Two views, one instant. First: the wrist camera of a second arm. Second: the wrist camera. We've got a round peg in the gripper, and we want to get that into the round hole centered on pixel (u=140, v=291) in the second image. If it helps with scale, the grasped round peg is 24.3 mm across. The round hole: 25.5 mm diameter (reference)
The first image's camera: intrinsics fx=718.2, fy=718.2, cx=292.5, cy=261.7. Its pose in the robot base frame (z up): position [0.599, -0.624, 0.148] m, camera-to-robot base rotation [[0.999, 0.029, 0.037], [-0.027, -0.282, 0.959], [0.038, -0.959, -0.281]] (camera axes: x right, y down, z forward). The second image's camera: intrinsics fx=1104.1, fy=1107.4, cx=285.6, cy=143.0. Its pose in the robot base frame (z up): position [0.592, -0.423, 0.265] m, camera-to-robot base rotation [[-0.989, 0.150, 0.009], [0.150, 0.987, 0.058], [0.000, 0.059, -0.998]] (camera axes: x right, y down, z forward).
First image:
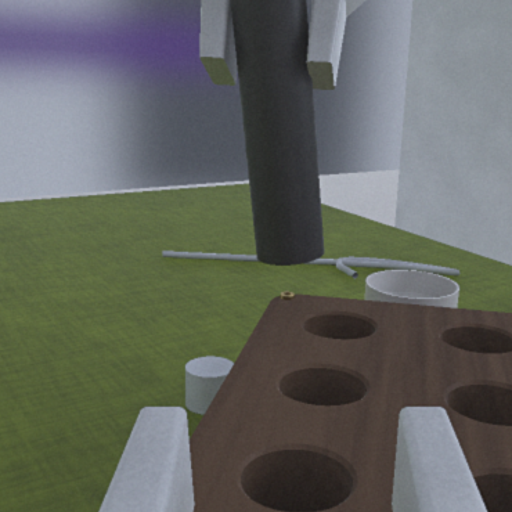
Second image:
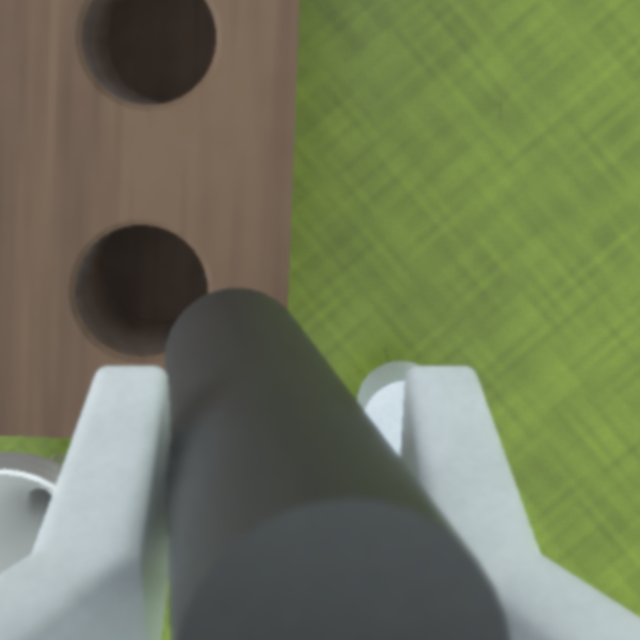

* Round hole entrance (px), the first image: (339, 324)
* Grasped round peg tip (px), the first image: (290, 254)
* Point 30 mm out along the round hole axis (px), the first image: (344, 242)
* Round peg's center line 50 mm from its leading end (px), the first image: (278, 112)
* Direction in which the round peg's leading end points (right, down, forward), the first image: [0.08, 0.94, 0.32]
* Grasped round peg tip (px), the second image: (235, 358)
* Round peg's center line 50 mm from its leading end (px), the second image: (262, 436)
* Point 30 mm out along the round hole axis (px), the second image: (116, 327)
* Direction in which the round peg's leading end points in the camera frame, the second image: [-0.11, 0.00, 0.99]
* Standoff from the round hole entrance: 22.4 mm
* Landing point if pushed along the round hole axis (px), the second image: (241, 328)
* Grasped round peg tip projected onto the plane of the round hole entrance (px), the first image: (288, 313)
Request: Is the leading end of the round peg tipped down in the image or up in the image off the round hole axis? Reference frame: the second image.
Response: Down
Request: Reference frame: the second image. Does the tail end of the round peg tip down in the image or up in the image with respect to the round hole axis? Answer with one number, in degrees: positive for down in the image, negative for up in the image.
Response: -3
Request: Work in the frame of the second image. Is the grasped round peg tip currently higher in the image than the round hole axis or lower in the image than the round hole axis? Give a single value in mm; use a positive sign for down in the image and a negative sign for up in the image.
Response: 7.1
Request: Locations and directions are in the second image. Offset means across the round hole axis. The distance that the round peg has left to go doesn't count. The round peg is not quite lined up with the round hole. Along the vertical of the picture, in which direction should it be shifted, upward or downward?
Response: Upward
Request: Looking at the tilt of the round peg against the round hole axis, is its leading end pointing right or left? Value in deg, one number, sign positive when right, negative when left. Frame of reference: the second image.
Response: -7
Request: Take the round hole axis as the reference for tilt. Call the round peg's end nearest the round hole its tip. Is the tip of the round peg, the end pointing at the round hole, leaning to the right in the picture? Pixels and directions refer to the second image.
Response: No
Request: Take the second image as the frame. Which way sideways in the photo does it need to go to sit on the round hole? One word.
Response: left
